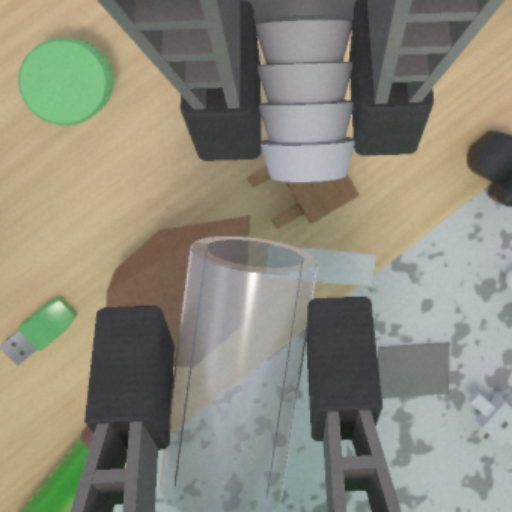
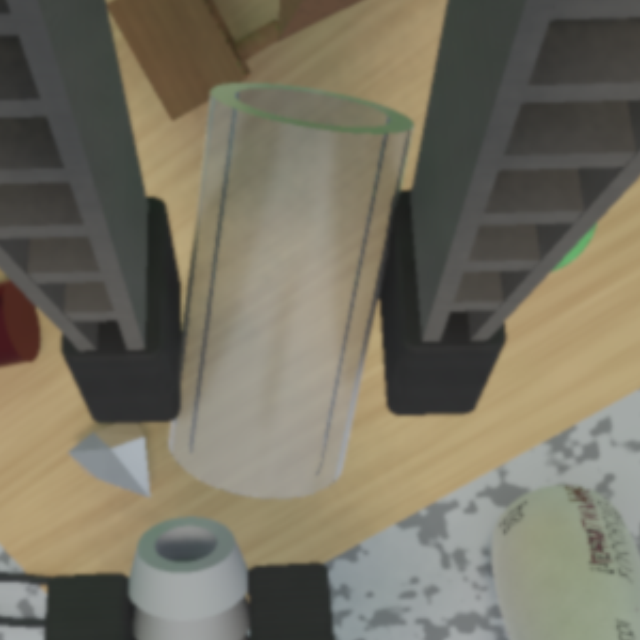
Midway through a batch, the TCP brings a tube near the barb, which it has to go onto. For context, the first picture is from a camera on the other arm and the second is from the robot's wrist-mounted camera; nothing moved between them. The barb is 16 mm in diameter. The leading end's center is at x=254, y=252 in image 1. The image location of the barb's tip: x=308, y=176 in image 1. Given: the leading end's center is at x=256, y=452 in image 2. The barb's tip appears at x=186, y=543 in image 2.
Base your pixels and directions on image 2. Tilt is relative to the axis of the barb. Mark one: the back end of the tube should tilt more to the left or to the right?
left
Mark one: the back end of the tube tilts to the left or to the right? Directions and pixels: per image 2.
right
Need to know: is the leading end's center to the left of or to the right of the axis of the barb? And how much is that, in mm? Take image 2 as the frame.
9.4 mm right
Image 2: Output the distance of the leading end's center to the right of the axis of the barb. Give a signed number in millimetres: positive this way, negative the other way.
9.4
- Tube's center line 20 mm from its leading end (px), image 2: x=281, y=300
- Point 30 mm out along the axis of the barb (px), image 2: x=168, y=326
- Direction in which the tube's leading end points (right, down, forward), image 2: [-0.15, 0.87, 0.46]
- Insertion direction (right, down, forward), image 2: [0.03, 0.87, 0.48]
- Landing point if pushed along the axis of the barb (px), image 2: x=259, y=538
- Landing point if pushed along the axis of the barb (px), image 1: x=251, y=178
